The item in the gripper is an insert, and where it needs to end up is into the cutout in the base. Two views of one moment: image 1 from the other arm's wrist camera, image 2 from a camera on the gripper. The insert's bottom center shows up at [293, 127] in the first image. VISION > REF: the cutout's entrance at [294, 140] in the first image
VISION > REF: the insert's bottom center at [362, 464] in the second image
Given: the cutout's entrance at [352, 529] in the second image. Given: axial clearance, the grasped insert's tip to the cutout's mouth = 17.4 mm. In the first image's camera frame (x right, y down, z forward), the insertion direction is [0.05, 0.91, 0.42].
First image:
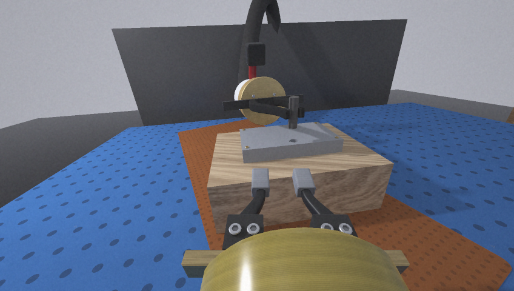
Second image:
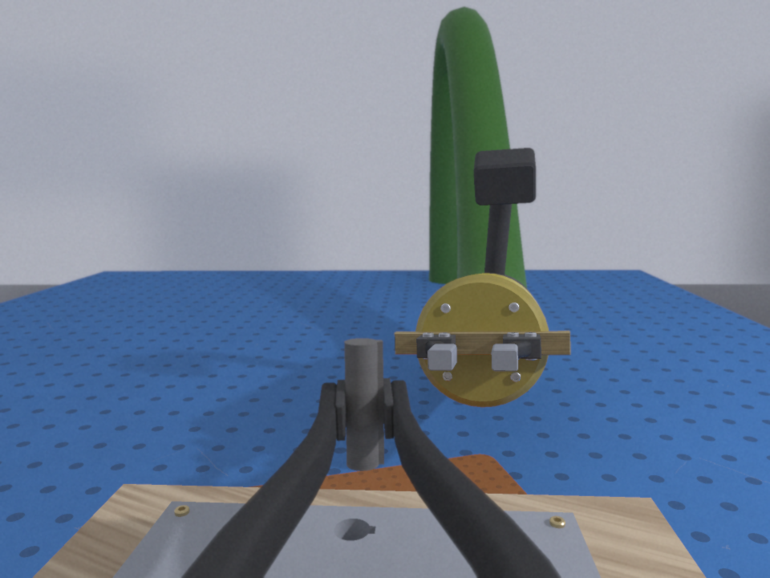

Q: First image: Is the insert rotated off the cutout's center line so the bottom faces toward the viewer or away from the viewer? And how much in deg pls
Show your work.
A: If it were straight, the insert would be seen about 71° from end-on
It's seen about 67° from end-on
Its top leans 71 - 67 = 4° toward the viewer, so its bottom points away from the viewer
So: 4 deg away
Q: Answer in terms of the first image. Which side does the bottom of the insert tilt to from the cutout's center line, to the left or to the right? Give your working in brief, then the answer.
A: Bottom at [293, 127]
30 mm back along its center line: [294, 100]
If it were straight, that would be at [293, 99]
The difference has a component of 0.8 px to the right
At about 1.0 px/mm, that's 0.8 / 1.0 = 0.8 mm
Its top leans asin(0.8 / 30) = 2° that way, so its bottom points to the left
So: left
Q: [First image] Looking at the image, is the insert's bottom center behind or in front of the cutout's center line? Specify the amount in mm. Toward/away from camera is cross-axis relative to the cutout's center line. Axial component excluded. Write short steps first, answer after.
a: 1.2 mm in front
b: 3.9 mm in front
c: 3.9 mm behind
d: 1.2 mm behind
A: The first image: bottom at [293, 127], cutout at [294, 140]
The second image: bottom at [362, 464], cutout at [352, 529]
Let g be the gap along the axis, d the offset away from the first image's camera, and s the offset to the right in the first image
s ≈ -1.8 mm
In the first image it looks 14.4 mm out along the axis: 0.92 g + 0.39 d = 14.4
In the second image it looks 15.9 mm out along the axis: 0.83 g - 0.5 d + 0.25 s = 15.9
Solving: g = 17.3 mm, d = -3.9 mm
So: b
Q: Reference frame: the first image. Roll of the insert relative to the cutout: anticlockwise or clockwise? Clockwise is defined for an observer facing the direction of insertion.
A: anticlockwise
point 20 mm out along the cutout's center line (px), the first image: [294, 124]
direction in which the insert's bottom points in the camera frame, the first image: [0.04, 0.87, 0.49]
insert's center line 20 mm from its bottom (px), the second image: [361, 391]
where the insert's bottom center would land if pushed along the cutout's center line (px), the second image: [364, 522]
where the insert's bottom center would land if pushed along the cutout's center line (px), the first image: [292, 141]
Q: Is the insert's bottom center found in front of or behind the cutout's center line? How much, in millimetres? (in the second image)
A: 2.7 mm behind
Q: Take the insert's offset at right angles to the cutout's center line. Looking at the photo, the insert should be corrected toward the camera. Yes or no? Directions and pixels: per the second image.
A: Yes
